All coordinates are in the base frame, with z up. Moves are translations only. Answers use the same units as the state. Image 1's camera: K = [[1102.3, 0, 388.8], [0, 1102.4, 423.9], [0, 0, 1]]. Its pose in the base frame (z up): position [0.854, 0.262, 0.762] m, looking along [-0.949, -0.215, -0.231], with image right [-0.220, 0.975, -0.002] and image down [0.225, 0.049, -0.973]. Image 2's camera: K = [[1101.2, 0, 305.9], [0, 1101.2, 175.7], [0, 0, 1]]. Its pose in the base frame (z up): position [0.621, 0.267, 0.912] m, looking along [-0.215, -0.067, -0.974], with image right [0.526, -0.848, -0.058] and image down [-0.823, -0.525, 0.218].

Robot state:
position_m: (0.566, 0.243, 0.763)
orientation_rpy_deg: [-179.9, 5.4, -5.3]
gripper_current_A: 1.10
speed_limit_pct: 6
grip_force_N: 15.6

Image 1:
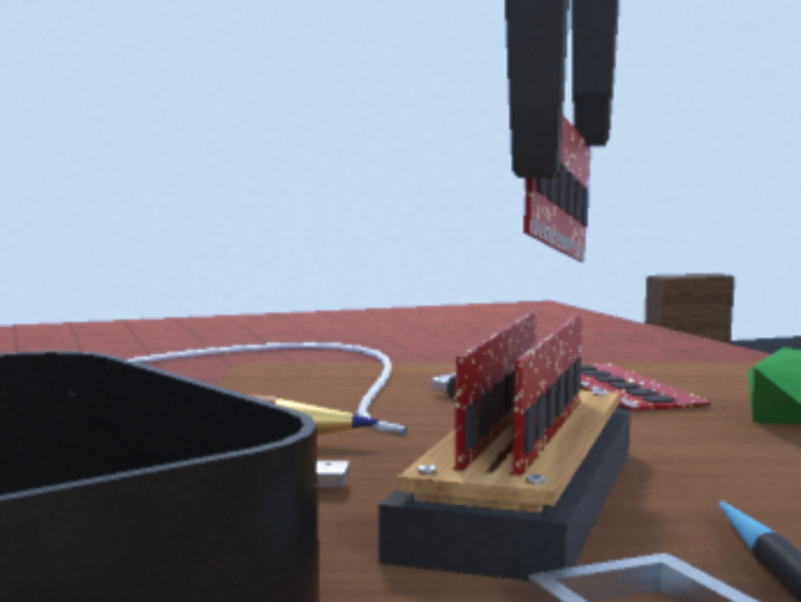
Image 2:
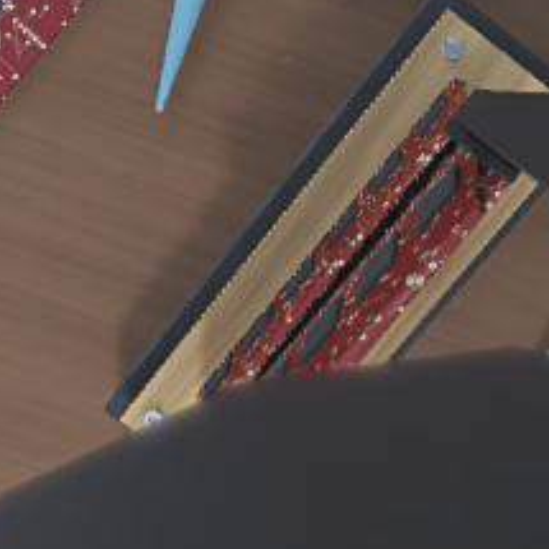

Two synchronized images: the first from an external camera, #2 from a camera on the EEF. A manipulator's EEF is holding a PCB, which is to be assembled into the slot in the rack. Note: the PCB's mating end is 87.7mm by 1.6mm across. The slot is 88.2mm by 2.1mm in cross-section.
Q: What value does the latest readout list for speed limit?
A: 6%

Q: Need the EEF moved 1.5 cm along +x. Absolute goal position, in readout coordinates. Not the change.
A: (0.581, 0.243, 0.763)
